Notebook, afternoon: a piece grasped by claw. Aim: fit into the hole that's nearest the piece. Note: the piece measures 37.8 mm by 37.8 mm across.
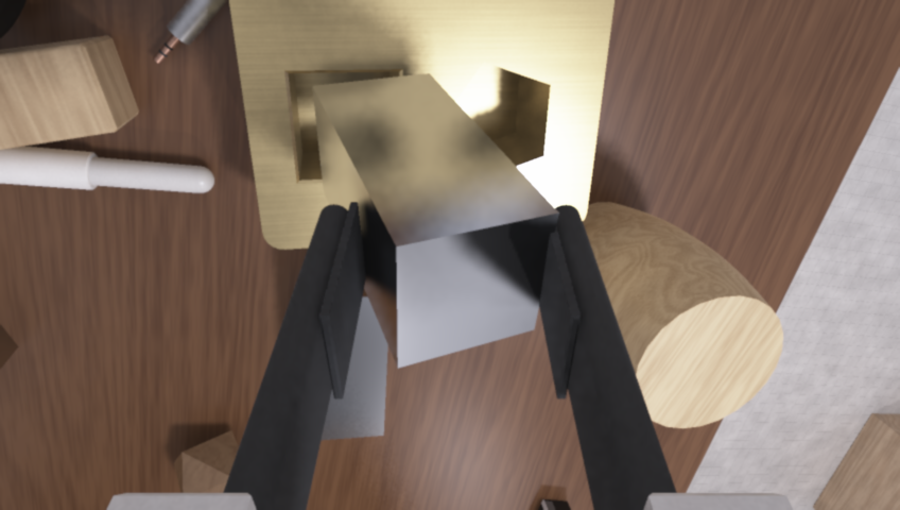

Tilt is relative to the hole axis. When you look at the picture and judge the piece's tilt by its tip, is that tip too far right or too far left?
The tip is too far left.

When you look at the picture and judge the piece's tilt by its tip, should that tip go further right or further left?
The tip should go further right.

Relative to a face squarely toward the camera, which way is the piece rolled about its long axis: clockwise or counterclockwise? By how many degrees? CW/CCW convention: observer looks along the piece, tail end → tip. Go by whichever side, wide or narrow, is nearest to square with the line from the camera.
clockwise, 27 degrees

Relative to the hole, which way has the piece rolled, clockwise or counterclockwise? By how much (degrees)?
counterclockwise, 2 degrees

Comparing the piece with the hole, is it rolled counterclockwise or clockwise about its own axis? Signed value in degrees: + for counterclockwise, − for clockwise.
2

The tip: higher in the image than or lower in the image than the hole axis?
higher

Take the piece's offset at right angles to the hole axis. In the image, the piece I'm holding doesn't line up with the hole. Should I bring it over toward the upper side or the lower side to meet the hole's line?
lower

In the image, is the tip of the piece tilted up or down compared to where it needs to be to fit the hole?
up

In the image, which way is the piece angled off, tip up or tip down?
Tip up
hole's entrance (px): [348, 128]
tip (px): [374, 134]
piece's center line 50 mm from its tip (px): [427, 218]
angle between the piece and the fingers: 23 degrees
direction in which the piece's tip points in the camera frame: [-0.38, -0.60, 0.70]

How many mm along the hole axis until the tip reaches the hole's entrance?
Can't tell exactly from nearly end-on: roughly 9 to 31 mm. A side view would help.
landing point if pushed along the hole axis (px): [370, 122]
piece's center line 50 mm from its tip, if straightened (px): [390, 183]
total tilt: 17 degrees
